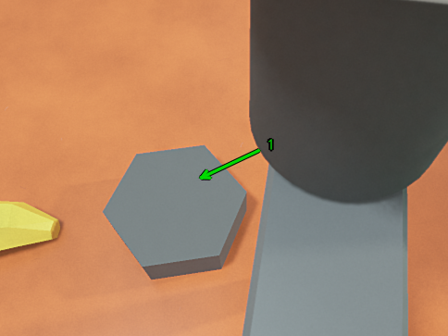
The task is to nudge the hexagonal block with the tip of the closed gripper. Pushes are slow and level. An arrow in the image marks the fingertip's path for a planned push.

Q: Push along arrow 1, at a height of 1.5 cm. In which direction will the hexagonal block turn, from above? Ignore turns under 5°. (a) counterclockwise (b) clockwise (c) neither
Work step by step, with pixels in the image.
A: The push goes from (258, 150) to (201, 177).
In the image, it goes mostly left.
The center of mass is at (178, 210).
The push's line passes above the center of mass.
Pushing left, above the center of mass, turns it counterclockwise.
Answer: a
